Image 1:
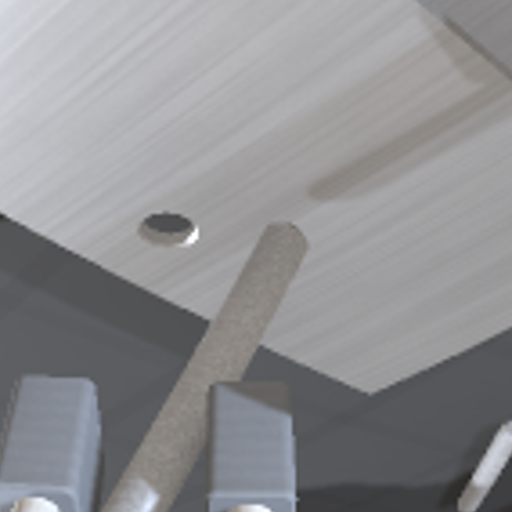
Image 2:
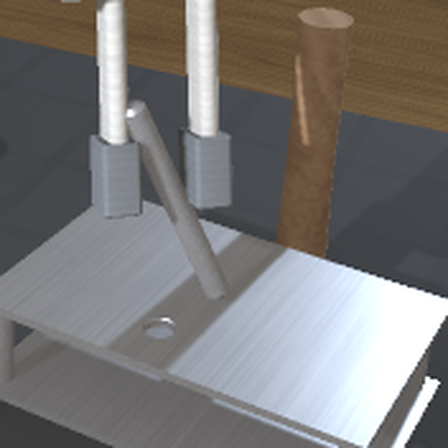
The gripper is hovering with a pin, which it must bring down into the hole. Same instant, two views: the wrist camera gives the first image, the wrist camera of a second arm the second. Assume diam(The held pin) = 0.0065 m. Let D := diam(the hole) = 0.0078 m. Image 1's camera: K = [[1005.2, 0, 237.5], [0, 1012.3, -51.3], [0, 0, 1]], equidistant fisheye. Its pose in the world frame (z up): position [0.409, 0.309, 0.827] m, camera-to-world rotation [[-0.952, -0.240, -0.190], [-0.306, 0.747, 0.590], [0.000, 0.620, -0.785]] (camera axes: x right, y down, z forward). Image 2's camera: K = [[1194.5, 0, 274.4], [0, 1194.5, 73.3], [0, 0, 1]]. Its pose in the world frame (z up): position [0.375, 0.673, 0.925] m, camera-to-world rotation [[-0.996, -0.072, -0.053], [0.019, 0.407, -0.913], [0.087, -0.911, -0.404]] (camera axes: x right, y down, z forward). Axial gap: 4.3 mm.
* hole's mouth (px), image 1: x=167, y=231
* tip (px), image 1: x=289, y=233
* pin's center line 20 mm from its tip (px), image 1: x=227, y=348
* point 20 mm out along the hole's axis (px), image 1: x=161, y=353
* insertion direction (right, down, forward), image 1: [0.00, -0.62, 0.78]
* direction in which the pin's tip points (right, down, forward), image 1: [0.41, -0.54, 0.74]
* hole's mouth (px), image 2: x=160, y=327
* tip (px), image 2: x=219, y=293
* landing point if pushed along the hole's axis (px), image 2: x=218, y=307
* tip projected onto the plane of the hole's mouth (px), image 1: x=288, y=208
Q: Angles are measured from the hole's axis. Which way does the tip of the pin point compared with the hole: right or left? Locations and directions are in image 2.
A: Right
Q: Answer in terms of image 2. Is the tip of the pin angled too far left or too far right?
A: Too far right
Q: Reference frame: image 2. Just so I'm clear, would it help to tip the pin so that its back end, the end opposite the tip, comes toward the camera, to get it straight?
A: No
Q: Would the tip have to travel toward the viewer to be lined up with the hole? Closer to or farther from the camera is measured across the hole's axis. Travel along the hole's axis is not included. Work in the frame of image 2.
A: yes
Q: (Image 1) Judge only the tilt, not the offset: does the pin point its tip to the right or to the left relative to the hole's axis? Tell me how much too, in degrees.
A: 24 degrees right
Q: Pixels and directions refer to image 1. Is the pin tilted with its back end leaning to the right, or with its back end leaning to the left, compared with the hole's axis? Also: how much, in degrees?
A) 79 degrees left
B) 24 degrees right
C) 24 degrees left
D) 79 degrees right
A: C
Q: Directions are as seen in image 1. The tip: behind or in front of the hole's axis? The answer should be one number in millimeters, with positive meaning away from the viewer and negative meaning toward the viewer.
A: -5.7
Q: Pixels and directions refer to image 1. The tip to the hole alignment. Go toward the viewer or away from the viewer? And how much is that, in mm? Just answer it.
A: 5.7 mm away
